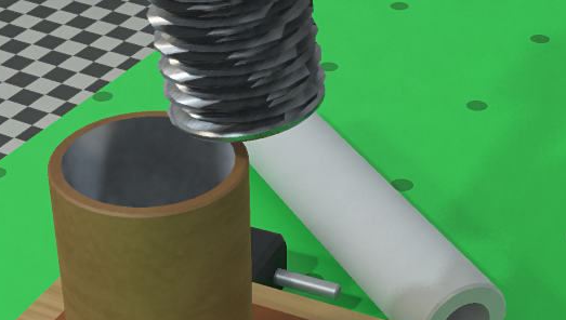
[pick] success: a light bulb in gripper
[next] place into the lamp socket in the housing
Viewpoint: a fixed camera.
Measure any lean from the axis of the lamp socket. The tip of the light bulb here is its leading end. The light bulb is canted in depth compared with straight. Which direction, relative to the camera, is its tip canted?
Toward the camera
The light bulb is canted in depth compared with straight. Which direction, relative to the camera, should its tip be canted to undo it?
Away from the camera
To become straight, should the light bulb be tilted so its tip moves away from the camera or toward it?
It should be tilted so its tip moves away from the camera.
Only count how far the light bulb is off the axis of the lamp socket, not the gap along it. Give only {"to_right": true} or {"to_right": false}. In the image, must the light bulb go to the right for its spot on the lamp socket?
{"to_right": false}
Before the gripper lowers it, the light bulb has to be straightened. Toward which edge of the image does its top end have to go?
Right
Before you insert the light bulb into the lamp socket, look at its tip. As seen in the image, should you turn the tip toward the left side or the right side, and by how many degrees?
The left side, 8 degrees
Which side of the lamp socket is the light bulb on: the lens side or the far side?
the far side
